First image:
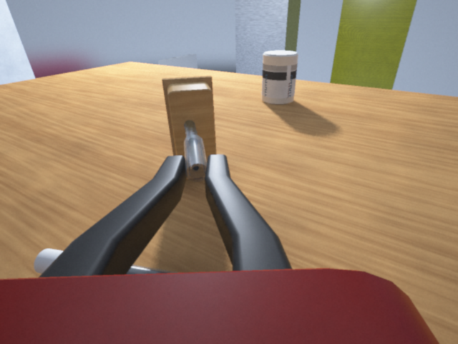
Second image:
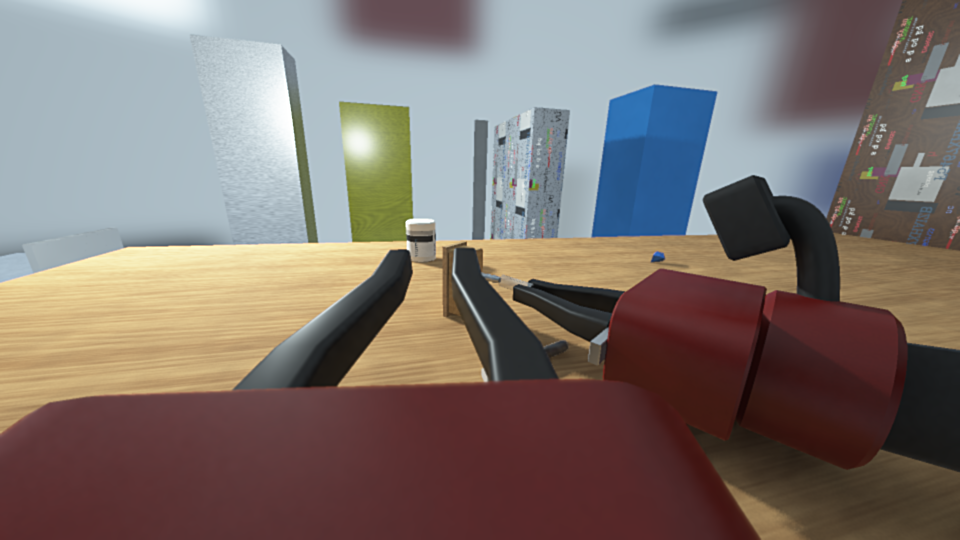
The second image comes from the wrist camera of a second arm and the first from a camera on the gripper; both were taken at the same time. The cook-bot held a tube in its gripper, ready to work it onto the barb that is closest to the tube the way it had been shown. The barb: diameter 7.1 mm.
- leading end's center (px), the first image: x=193, y=142
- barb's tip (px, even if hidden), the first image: x=193, y=142
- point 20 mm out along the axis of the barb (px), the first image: x=196, y=158
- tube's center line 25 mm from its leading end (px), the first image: x=196, y=167
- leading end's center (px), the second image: x=501, y=280
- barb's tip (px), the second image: x=499, y=280
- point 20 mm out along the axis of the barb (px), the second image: x=520, y=284
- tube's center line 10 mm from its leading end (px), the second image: x=511, y=283
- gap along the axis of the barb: 1.3 mm
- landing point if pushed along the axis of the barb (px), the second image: x=499, y=280
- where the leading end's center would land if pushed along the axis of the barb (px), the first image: x=193, y=141
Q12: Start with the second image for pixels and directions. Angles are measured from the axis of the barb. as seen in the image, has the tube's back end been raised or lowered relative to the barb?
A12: it's been lowered.
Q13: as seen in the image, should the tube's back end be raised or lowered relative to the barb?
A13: it should be raised.
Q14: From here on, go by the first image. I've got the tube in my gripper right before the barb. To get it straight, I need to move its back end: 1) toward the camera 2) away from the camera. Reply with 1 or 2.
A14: 1
